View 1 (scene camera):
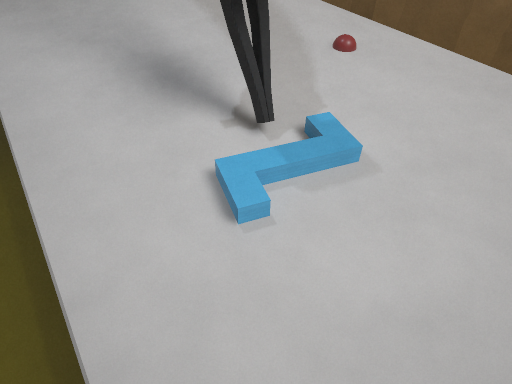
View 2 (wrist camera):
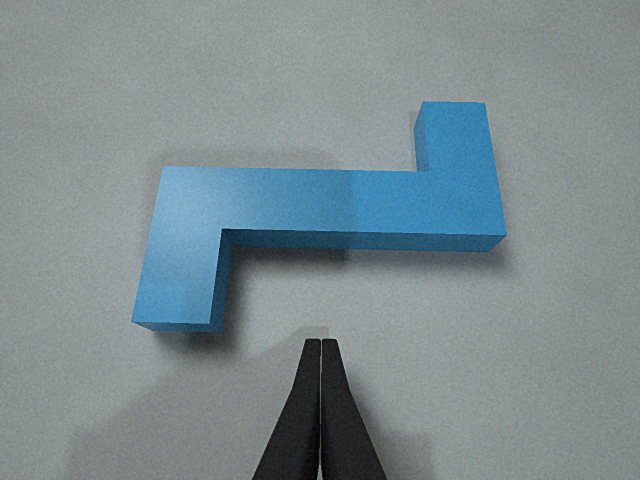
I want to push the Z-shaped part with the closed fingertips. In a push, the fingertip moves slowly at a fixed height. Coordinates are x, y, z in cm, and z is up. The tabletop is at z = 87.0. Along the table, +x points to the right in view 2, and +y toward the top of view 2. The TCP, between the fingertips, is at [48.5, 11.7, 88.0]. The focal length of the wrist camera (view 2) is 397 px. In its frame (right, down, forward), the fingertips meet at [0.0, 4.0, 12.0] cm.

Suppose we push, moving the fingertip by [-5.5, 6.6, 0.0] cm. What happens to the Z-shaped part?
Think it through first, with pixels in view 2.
The push goes from [320, 371] to [170, 182].
In view 2, it goes mostly up.
The center of mass is at [328, 209].
The push's line passes left of the center of mass.
Pushing up, left of the center of mass, turns it clockwise.
Answer: It slides, and turns clockwise by about 25° (seen from above).
